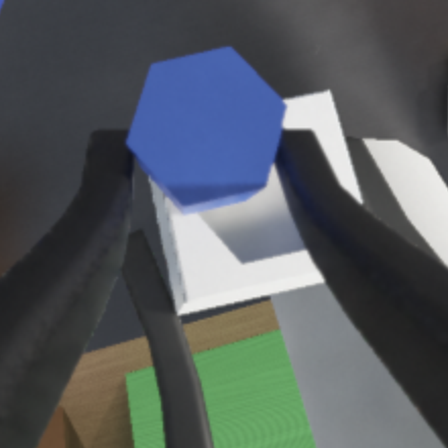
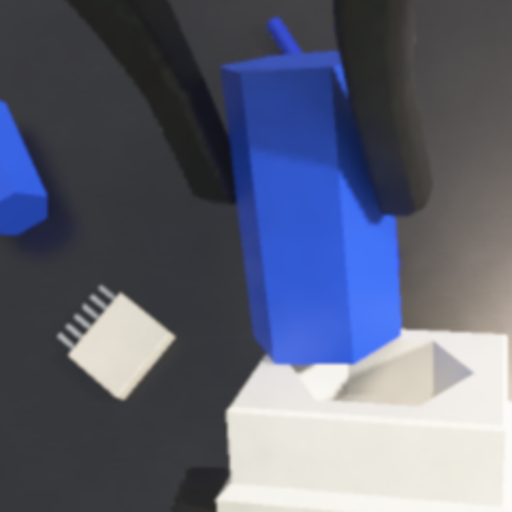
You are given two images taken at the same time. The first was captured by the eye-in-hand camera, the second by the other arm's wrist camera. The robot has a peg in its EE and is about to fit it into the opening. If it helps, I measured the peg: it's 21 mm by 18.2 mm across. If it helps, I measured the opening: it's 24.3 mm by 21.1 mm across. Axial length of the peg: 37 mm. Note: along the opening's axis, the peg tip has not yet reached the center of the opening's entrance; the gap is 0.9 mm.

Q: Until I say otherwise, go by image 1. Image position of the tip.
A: [202, 153]

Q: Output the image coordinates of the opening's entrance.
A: [261, 191]

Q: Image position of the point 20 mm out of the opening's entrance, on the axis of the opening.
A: [278, 174]

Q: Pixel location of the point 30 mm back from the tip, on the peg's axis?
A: [206, 131]

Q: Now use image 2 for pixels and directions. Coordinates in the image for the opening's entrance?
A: [379, 367]

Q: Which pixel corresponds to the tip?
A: [326, 335]

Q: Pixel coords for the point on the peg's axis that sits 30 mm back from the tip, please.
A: [306, 118]

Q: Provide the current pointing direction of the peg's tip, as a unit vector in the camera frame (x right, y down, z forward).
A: [0.09, 0.93, 0.36]

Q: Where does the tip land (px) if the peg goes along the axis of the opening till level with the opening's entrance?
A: [326, 341]

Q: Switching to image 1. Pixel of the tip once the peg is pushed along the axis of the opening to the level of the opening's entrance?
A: [201, 154]

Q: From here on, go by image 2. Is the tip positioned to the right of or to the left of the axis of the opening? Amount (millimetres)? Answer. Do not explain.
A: left, 7.0 mm

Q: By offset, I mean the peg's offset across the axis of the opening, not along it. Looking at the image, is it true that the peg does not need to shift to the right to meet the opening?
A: No

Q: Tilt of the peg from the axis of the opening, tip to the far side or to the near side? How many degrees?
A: far side, 3°

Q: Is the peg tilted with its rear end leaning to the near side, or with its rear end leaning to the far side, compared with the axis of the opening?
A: near side

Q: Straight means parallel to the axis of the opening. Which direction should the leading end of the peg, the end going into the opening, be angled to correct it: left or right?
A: left

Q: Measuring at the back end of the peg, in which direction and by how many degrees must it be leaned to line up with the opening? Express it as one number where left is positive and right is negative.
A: -3°

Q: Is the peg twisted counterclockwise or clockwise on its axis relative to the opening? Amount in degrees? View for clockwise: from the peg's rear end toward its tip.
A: counterclockwise, 1°

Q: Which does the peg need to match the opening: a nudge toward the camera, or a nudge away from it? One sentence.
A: It needs a nudge toward the camera.

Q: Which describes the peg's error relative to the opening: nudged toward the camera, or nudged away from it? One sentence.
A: It's nudged away from the camera.

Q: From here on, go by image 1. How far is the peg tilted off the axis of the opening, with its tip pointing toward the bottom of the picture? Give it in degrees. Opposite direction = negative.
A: -4

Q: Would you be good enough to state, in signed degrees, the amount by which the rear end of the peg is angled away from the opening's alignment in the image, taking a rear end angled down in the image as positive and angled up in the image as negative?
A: +4°
